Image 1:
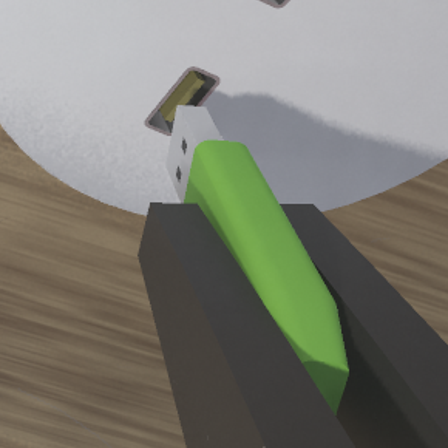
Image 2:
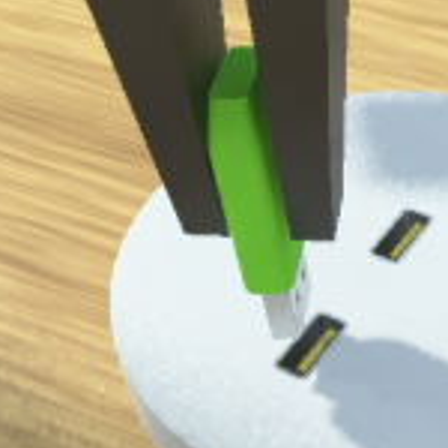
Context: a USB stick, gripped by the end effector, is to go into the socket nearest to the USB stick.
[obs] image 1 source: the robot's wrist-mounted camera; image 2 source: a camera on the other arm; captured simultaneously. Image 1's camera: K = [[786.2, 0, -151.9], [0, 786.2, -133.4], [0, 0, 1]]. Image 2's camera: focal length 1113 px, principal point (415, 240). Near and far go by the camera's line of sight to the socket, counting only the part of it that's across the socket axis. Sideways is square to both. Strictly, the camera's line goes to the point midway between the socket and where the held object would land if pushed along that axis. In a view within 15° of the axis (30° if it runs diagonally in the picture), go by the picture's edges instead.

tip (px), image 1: (185, 136)
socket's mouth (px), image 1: (181, 102)
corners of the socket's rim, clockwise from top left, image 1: (191, 68), (217, 80), (172, 134), (146, 123)
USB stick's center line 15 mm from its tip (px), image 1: (217, 206)
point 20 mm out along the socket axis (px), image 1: (233, 195)
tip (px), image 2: (292, 312)
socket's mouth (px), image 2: (311, 344)
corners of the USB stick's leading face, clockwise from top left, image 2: (285, 287), (312, 286), (300, 340), (271, 340)
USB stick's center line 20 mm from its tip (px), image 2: (269, 212)
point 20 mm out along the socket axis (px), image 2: (299, 256)
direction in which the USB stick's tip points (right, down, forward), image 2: [0.10, 0.76, 0.64]
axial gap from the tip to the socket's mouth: 7.8 mm
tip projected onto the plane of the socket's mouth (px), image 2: (297, 345)
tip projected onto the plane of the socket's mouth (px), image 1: (167, 103)
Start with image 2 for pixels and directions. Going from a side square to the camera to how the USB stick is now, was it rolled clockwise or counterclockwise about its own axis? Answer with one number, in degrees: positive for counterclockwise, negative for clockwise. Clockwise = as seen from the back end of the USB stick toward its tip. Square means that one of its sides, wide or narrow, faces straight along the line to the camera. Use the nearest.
-18.6
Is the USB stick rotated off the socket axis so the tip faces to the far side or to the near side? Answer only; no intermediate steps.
near side
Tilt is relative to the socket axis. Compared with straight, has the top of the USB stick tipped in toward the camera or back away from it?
It has tipped 4.7 degrees back away from the camera.
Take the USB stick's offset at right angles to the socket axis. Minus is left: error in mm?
-2.3 mm
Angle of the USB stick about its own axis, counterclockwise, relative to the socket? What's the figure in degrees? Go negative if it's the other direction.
25.1
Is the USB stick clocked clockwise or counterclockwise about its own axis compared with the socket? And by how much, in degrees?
25.1° counterclockwise
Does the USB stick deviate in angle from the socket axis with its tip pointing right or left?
right
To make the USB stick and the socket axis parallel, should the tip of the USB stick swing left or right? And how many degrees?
3.4° left
